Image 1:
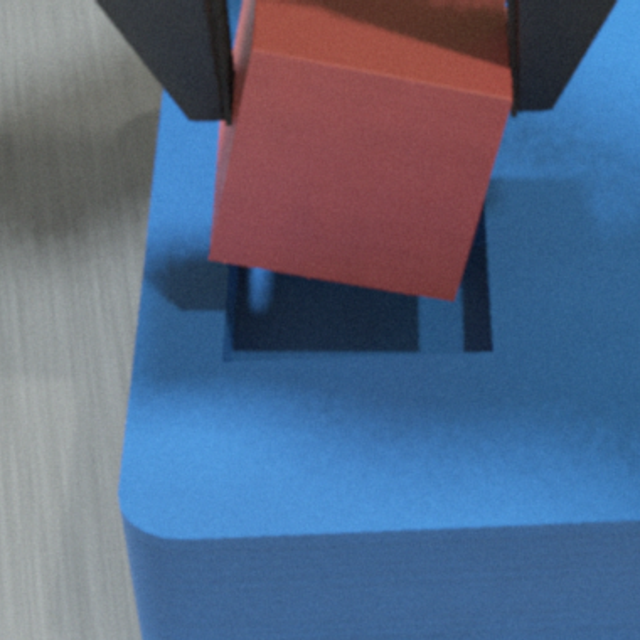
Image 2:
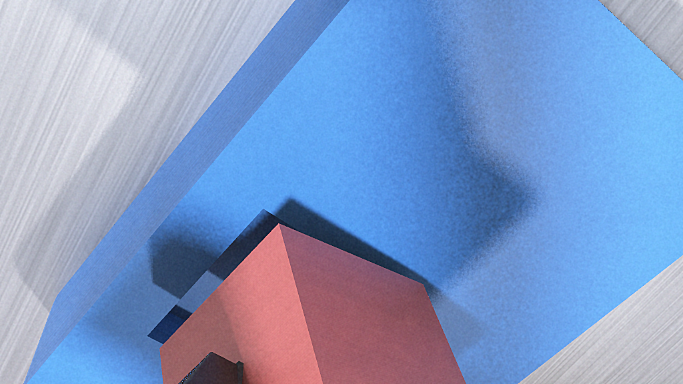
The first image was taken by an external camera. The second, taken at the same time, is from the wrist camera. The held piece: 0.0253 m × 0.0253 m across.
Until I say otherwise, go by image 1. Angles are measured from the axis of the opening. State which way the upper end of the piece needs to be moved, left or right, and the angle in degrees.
Left, 14.7 degrees
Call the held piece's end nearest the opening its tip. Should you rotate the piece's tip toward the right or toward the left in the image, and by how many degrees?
Toward the right, 14.7°
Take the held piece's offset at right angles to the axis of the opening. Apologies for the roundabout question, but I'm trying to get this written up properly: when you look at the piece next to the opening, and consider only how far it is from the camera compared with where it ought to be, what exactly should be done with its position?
Move it closer to the camera
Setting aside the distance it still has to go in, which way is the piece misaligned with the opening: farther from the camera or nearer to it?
Farther
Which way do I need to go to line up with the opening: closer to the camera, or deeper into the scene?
Closer to the camera.
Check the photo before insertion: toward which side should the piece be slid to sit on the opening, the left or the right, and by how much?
The right, 2.0 mm
